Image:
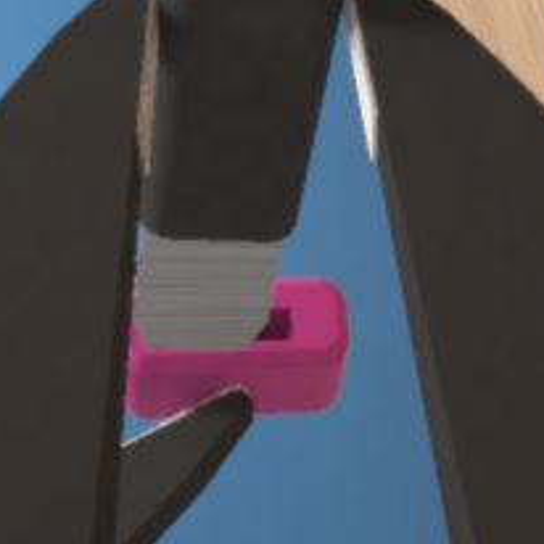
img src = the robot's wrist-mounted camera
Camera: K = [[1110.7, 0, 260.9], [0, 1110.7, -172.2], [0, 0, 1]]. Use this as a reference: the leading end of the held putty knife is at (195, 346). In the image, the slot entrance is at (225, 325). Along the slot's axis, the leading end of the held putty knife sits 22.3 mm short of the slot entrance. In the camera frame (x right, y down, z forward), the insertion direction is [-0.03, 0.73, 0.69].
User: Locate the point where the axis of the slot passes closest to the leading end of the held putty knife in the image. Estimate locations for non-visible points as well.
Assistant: (226, 270)

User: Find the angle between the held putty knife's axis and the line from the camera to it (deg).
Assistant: 35

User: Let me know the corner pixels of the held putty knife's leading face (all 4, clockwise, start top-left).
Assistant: (145, 343), (244, 344), (244, 350), (145, 348)

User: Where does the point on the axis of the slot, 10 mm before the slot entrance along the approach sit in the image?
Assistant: (225, 302)

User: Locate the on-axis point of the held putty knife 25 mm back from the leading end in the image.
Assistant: (212, 241)

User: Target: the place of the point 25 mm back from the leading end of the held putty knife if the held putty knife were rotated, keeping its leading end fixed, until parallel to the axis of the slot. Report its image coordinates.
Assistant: (193, 276)

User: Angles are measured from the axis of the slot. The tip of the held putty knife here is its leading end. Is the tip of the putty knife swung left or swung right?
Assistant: It's swung left.

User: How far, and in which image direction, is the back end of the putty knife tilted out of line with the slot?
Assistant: 6° to the right

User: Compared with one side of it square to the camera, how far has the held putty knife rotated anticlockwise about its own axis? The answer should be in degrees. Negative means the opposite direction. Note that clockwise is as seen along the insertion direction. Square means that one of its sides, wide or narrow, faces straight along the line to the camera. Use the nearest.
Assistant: 9

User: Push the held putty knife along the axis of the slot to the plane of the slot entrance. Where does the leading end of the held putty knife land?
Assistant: (196, 398)

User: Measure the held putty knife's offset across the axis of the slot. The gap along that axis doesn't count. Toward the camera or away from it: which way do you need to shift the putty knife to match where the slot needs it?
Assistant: Away

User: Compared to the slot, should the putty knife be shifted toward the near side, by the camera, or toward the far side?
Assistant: Toward the far side, 12 mm.

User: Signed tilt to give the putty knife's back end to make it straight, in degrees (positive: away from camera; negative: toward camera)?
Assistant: -13°

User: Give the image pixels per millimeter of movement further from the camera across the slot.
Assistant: 5.6

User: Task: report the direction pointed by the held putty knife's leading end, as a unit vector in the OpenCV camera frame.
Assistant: [-0.13, 0.86, 0.50]

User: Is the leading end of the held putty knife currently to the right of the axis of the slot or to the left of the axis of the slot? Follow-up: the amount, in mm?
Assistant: 5 mm left

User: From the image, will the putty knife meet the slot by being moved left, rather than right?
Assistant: No

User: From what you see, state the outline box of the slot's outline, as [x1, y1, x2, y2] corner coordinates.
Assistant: [156, 307, 294, 345]

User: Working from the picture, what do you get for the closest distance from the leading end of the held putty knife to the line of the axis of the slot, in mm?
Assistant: 13

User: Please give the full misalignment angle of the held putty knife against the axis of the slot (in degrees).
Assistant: 15
